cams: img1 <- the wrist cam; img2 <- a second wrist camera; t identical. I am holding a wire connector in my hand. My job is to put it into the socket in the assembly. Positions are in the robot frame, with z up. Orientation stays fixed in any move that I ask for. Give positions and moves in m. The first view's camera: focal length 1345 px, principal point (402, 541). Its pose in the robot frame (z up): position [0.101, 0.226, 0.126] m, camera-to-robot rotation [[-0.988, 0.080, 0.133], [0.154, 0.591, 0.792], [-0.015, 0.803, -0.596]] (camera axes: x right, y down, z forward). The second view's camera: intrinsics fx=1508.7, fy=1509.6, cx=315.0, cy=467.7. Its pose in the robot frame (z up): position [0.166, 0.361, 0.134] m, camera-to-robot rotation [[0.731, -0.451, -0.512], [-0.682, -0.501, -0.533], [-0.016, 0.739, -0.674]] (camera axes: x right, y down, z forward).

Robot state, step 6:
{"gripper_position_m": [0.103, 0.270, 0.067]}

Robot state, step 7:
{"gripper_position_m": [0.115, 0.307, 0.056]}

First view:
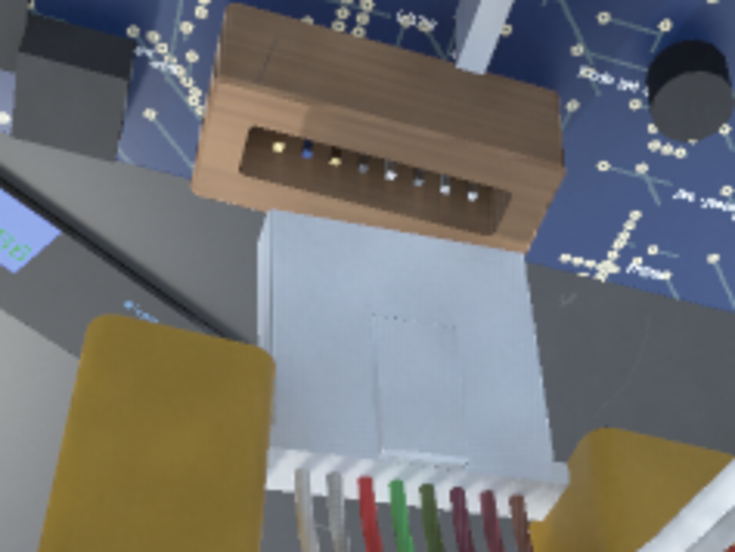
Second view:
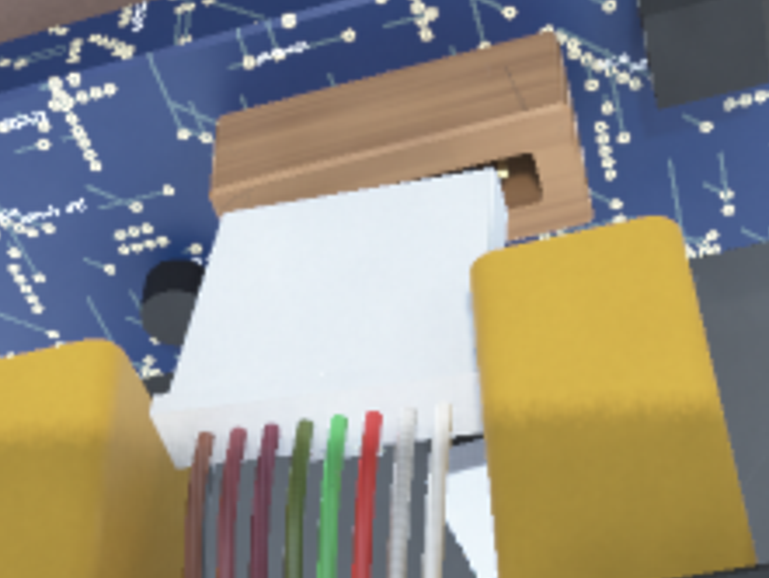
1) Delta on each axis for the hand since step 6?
[0.012, 0.037, -0.011]
